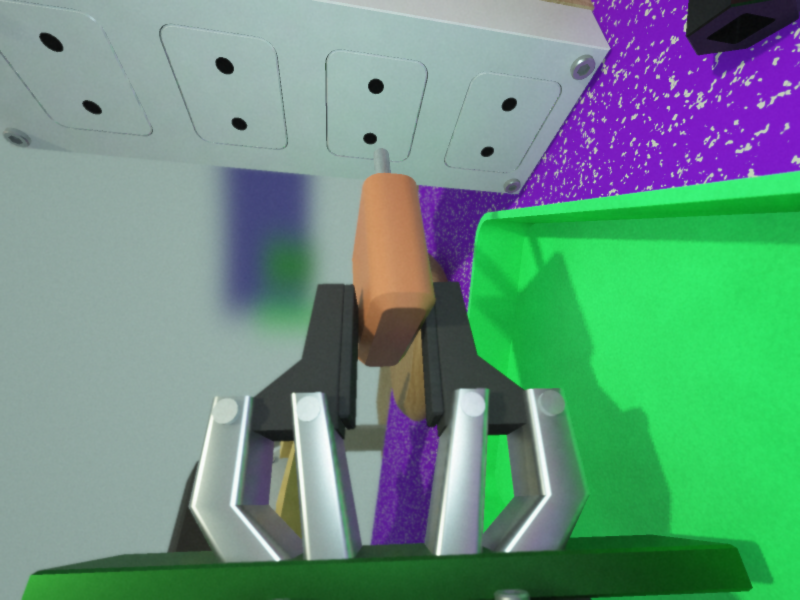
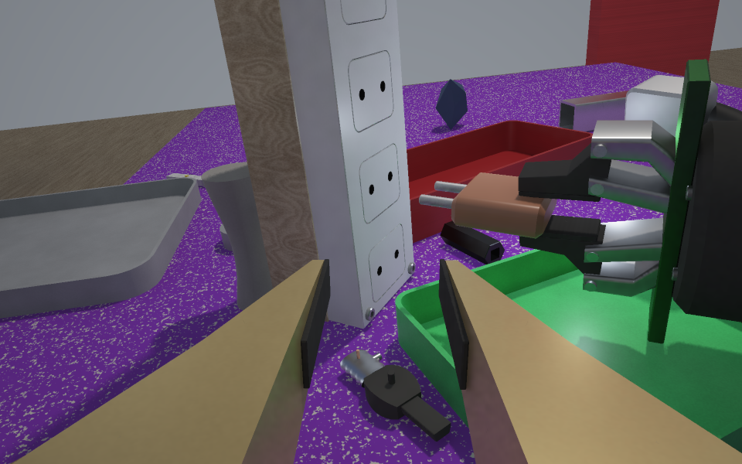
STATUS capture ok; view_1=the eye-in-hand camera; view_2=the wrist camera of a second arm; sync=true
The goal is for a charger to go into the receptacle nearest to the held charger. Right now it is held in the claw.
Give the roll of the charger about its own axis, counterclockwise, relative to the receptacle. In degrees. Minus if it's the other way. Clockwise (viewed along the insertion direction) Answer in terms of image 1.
-2
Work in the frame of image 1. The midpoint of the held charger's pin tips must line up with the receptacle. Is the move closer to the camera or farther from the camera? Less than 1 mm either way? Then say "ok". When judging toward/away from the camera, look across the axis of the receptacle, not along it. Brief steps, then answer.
Image 1: tip at [376, 179], receptacle at [372, 114]
Image 2: tip at [428, 192], receptacle at [381, 182]
Let g be the gap along the axis, d the offset away from image 1's camera, and s the offset to the right in image 1
s ≈ 0.9 mm
In image 1 it looks 17.5 mm out along the axis: 0.59 g + 0.81 d = 17.5
In image 2 it looks 21.5 mm out along the axis: 0.88 g - 0.41 d + 0.22 s = 21.5
Solving: g = 25.6 mm, d = 3.0 mm
Answer: Closer
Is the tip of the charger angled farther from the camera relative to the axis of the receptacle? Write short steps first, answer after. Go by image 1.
Tip at [376, 179]
50 mm back along its center line: [390, 330]
If it were straight, that would be at [378, 333]
The difference has a component of 2.5 px closer to the camera
At about 1.57 px/mm, that's 2.5 / 1.57 = 1.6 mm
Its tail end leans asin(1.6 / 50) = 2° that way, so its tip points farther from the camera
Answer: Yes
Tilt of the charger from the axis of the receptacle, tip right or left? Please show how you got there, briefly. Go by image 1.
Tip at [376, 179]
50 mm back along its center line: [390, 330]
If it were straight, that would be at [378, 333]
The difference has a component of 11.8 px right
At about 4.17 px/mm, that's 11.8 / 4.17 = 2.8 mm
Its tail end leans asin(2.8 / 50) = 3° that way, so its tip points left
Answer: Left
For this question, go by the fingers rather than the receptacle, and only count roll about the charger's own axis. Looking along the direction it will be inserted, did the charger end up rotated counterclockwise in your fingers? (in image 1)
No
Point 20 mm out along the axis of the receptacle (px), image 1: [373, 158]
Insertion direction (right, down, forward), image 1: [-0.04, -0.89, 0.45]
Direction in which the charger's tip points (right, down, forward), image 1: [-0.10, -0.87, 0.47]
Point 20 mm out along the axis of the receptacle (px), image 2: [419, 186]
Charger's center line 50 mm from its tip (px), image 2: [542, 207]
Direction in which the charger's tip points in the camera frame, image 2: [-0.89, -0.16, 0.42]
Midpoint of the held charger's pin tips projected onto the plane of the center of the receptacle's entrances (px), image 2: [378, 187]
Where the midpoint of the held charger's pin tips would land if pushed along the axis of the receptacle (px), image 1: [375, 122]
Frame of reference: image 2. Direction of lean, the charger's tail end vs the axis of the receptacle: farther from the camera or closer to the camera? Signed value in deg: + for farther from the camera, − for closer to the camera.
3
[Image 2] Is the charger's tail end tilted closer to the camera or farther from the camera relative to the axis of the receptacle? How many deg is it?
Farther, 3°
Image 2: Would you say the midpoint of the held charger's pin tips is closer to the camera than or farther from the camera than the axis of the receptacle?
Closer
